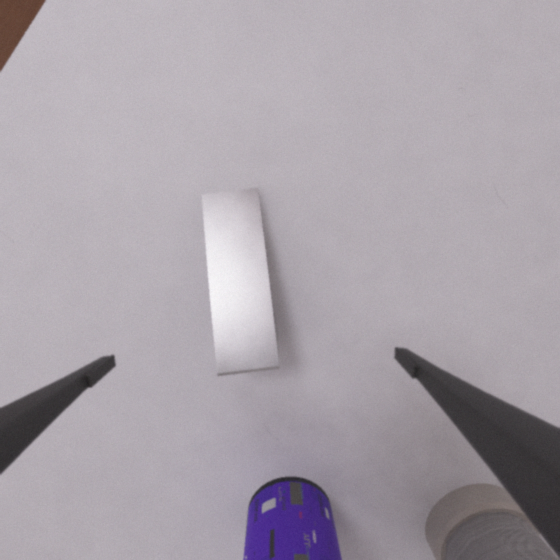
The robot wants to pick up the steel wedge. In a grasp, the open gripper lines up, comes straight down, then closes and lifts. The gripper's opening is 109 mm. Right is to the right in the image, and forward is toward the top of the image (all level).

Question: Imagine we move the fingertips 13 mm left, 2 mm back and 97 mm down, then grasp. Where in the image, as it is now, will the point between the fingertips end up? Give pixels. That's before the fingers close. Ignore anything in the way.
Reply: (246, 299)

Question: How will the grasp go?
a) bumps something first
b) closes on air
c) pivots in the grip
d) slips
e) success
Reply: e

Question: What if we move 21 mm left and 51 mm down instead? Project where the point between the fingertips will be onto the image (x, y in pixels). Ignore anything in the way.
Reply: (224, 315)

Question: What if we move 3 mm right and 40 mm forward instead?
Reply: (263, 254)

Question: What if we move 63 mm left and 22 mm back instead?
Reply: (100, 409)

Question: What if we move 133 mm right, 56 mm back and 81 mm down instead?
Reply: (449, 376)
